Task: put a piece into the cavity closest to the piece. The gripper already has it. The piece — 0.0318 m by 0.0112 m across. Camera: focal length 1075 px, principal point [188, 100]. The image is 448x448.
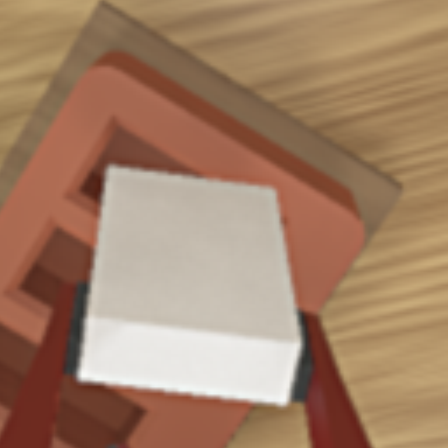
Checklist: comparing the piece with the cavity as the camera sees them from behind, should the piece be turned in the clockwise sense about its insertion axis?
Yes

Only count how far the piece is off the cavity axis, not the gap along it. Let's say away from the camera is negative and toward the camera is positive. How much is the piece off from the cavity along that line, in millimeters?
+5 mm

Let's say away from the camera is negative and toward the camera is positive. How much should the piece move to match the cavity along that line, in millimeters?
-5 mm

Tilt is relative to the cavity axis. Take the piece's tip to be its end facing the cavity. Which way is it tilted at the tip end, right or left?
left

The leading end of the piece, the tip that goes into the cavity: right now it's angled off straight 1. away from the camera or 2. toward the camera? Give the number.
2

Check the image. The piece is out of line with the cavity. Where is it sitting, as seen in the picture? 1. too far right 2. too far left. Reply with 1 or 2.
1

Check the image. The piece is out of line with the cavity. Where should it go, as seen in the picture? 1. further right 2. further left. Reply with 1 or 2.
2
